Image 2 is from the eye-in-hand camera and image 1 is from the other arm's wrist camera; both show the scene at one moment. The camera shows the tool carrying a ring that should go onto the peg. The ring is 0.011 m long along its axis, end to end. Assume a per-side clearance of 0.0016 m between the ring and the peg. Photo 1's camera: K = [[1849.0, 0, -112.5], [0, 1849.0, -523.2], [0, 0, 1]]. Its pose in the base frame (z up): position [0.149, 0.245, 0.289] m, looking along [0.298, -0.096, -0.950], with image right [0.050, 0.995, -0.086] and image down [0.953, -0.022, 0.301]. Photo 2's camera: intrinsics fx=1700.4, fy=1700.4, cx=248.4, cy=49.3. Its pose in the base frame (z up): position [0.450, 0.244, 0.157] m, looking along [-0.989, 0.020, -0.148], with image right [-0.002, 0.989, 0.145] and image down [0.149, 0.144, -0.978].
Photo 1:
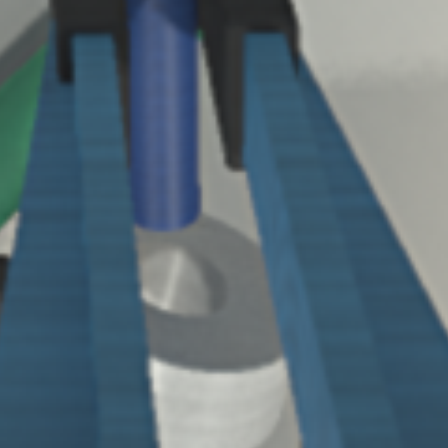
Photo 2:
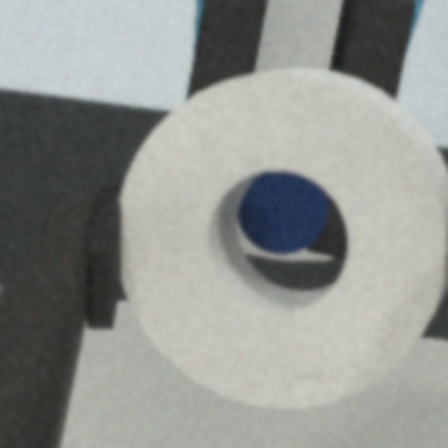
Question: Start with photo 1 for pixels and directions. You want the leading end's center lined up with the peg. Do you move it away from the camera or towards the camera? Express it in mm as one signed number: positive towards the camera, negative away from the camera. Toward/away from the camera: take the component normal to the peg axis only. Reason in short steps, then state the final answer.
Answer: Leading end at (174, 277), peg at (159, 207)
Gap along the axis ≈ 8.6 mm
Pushed straight on, it lands at (173, 206)
Its miss has a component of 1.6 px away from the camera
Scale that way ≈ 5.11 px/mm
Offset = 1.6 / 5.11 = 0.3 mm
Final answer: +0.3
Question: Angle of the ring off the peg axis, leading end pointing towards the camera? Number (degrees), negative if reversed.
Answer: +1
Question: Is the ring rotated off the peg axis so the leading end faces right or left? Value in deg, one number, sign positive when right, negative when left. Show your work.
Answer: Leading end at (174, 277)
10 mm back along its center line: (154, 354)
If it were straight, that would be at (175, 358)
The difference has a component of 20.9 px left
At about 9.02 px/mm, that's 20.9 / 9.02 = 2.3 mm
Its rear end leans asin(2.3 / 10) = 13° that way, so its leading end points right
Final answer: +13
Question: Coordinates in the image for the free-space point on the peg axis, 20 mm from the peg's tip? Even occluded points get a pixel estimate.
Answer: (162, 371)
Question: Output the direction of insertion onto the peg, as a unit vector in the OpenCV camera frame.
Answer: [-0.04, -0.98, -0.17]
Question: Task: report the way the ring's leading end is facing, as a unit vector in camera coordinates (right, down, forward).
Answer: [0.19, -0.96, -0.23]
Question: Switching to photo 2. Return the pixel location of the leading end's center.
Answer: (301, 224)
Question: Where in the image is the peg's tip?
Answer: (282, 208)
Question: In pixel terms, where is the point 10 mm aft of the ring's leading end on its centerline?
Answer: (280, 239)
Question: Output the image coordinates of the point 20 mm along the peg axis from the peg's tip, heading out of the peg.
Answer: (291, 236)
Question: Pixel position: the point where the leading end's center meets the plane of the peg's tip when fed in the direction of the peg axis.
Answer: (297, 213)
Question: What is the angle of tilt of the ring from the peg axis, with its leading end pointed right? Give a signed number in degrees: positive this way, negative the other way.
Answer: +13
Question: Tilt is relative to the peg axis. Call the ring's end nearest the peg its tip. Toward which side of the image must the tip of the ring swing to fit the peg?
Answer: Left
